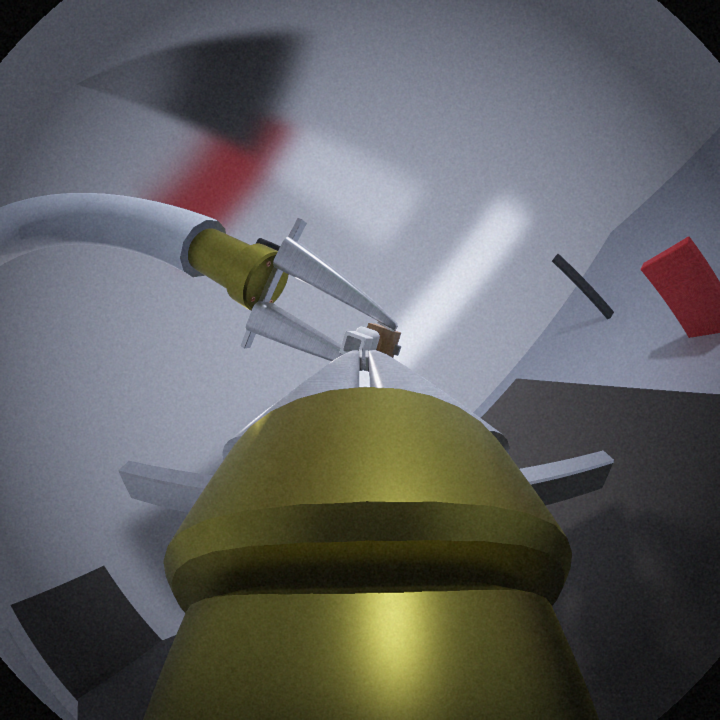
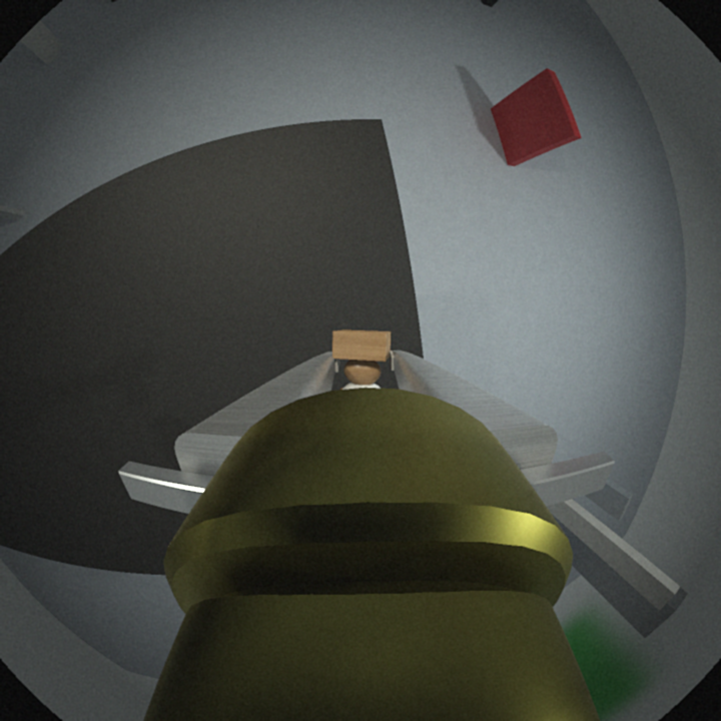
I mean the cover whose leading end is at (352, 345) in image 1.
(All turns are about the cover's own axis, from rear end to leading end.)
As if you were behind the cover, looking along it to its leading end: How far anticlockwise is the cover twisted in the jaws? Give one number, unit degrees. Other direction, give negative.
-10
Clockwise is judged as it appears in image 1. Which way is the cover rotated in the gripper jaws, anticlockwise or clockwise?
anticlockwise
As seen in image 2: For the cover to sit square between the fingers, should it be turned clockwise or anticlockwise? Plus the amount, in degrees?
anticlockwise, 10 degrees
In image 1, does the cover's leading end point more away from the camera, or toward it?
toward
